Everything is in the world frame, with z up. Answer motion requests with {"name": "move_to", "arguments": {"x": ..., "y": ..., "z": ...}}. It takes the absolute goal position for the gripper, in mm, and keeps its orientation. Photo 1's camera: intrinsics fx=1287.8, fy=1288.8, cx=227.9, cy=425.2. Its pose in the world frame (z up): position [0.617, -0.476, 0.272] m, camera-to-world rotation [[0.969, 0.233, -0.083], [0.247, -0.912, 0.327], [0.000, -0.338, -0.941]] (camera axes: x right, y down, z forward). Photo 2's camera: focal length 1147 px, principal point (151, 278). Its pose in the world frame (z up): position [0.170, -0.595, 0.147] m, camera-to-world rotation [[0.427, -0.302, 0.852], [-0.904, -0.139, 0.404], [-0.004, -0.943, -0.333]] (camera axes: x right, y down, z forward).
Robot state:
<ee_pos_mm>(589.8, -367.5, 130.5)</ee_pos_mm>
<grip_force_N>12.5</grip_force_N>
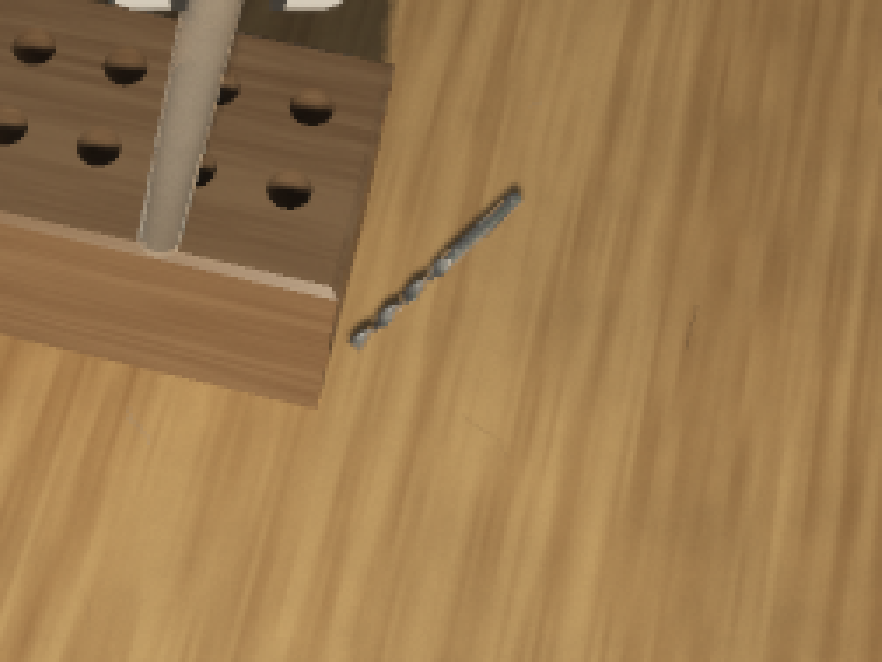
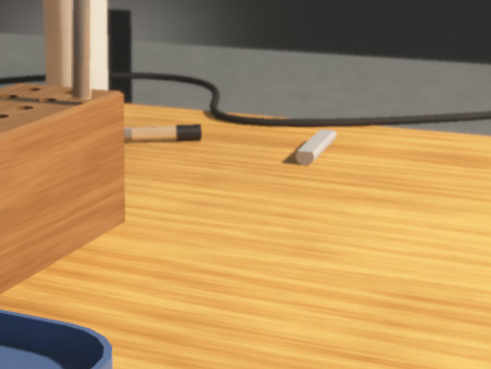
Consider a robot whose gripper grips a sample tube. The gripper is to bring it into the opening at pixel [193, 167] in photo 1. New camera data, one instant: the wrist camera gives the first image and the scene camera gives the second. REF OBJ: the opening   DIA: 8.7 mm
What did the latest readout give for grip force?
12.5 N
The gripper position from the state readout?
(589.8, -367.5, 130.5)
